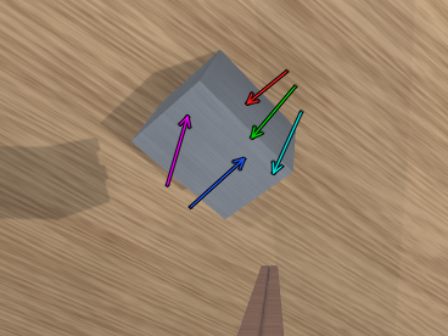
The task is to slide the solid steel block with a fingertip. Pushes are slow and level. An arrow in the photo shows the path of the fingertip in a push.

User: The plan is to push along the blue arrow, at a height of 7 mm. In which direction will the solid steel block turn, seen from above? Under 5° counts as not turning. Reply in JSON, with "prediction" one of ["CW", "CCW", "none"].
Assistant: {"prediction": "CCW"}
